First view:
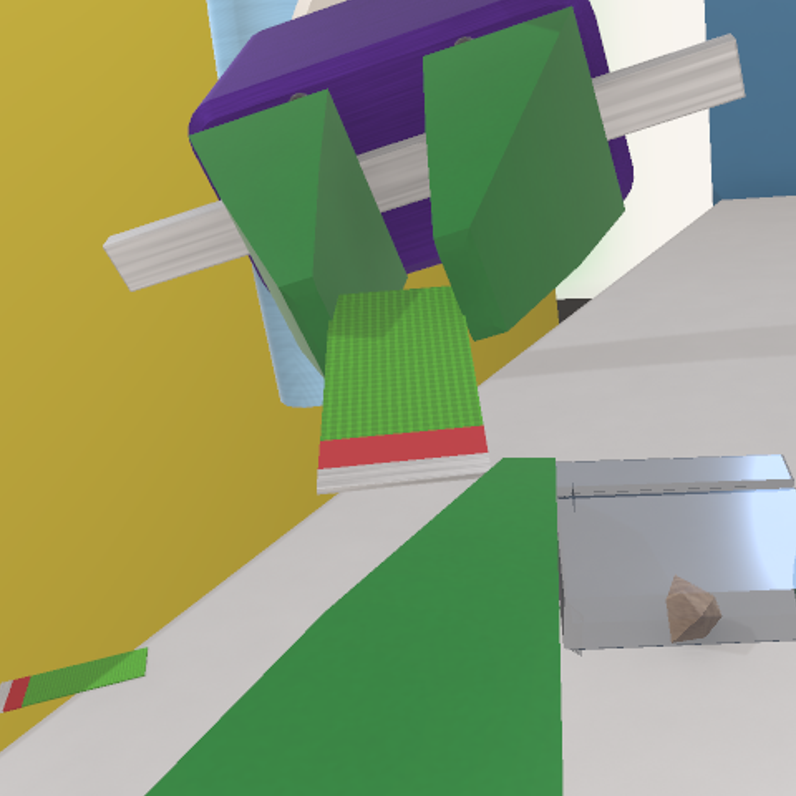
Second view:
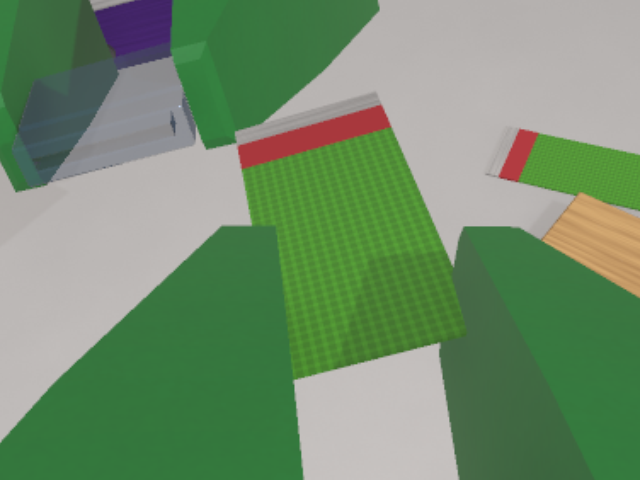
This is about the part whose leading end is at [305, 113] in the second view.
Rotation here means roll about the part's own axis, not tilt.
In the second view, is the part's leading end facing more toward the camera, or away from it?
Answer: Away

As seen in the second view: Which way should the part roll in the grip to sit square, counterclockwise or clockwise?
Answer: Clockwise

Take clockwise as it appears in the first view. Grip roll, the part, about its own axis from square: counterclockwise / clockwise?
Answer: Clockwise

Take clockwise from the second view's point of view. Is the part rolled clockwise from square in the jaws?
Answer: No
